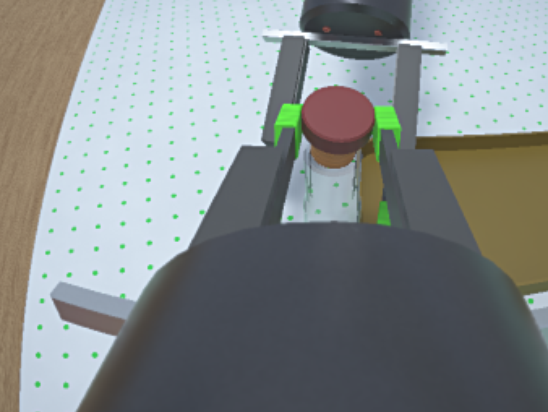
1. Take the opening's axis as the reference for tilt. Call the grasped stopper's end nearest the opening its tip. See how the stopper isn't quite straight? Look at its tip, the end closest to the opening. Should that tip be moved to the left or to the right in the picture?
Right
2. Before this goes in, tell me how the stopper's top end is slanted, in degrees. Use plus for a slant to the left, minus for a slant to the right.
-5°
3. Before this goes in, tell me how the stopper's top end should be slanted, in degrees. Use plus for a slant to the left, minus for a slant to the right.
+5°
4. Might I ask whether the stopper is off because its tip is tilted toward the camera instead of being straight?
No
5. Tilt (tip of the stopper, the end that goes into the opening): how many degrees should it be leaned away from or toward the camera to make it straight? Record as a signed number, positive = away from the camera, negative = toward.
-10°
